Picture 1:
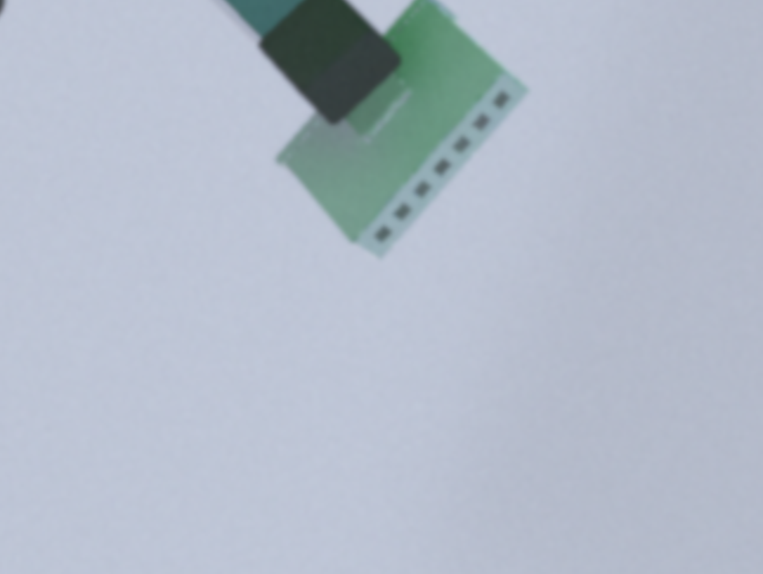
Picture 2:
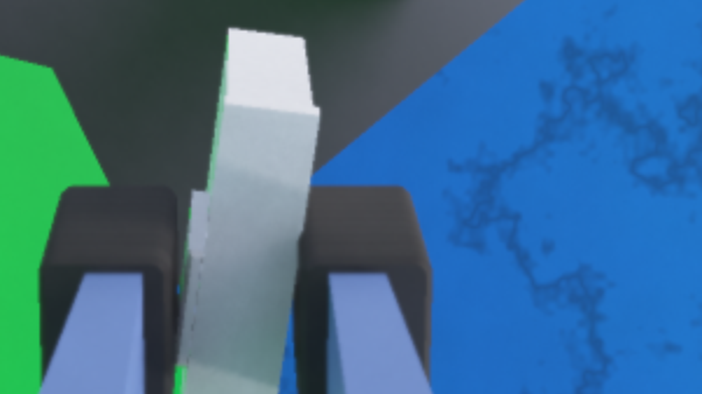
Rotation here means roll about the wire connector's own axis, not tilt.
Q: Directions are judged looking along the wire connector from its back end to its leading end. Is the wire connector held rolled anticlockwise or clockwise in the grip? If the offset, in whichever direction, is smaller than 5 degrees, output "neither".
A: Clockwise

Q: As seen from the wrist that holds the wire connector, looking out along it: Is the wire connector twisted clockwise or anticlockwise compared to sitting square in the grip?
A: Clockwise

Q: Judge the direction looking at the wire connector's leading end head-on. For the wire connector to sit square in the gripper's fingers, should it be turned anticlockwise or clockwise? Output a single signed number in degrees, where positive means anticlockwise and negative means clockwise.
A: -8

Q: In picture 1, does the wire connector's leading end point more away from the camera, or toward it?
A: Toward
